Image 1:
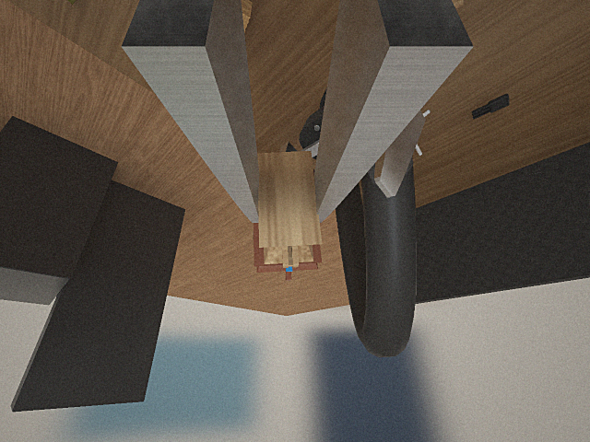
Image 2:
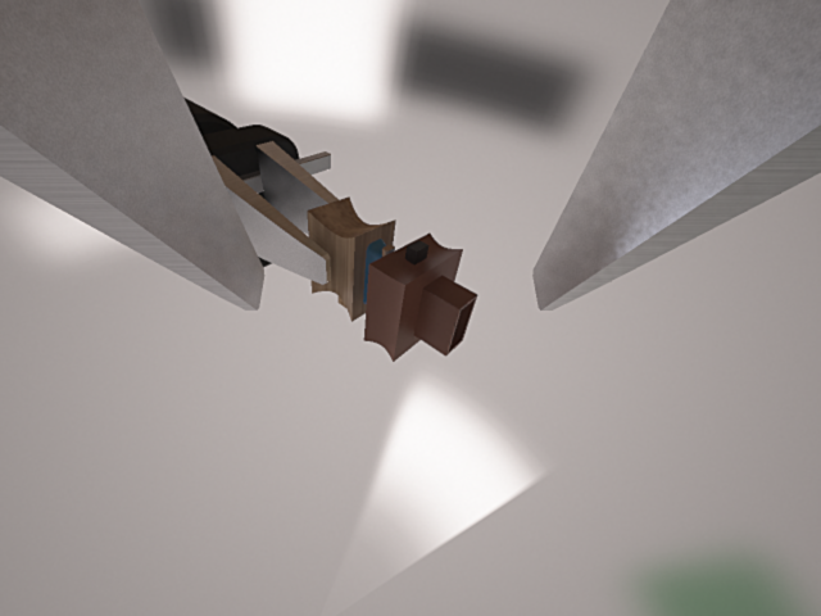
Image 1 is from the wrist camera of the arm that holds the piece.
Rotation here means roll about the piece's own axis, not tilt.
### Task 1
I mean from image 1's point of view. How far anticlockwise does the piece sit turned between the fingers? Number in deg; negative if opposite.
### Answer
3
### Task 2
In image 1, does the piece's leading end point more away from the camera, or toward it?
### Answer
away
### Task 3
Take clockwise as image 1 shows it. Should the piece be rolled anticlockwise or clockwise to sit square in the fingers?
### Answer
clockwise
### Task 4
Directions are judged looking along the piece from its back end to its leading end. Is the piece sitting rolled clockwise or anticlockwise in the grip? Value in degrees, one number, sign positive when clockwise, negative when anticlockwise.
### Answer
-3
